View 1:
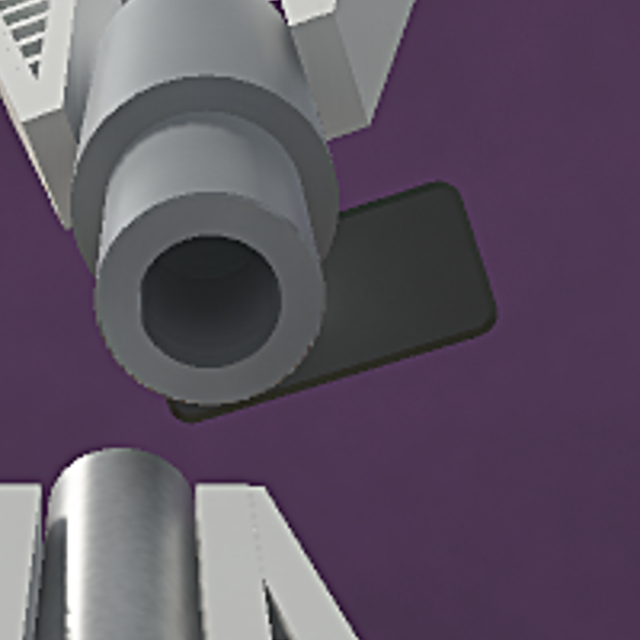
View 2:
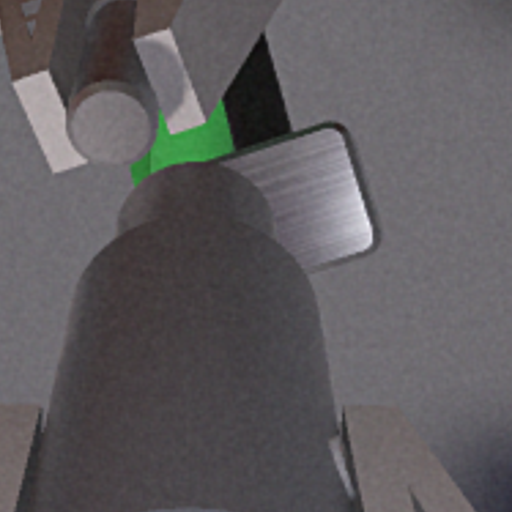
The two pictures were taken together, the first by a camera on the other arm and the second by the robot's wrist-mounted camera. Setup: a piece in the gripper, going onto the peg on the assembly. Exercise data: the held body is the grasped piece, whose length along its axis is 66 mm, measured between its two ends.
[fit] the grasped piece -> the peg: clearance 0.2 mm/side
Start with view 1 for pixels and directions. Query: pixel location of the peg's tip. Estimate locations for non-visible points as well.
(122, 505)
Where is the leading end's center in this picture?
(209, 302)
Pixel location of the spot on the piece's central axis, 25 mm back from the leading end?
(203, 195)
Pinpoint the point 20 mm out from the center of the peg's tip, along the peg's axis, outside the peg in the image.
(126, 377)
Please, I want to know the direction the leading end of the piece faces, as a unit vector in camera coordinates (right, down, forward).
[-0.03, 0.41, -0.91]
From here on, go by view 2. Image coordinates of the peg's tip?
(111, 127)
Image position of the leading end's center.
(196, 235)
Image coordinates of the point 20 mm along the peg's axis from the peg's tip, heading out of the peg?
(98, 202)
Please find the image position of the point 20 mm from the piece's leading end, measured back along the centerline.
(194, 322)
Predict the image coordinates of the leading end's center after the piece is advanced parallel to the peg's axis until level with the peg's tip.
(197, 191)
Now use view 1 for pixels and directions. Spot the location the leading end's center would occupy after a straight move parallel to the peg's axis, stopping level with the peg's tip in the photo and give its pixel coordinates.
(215, 373)
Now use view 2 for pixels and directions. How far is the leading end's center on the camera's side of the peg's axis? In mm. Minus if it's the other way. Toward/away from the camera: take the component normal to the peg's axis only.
-6.8
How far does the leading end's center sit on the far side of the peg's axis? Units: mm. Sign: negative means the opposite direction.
+6.8
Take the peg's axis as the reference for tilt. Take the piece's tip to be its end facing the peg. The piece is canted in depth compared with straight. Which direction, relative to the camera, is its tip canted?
Away from the camera
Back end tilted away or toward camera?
toward
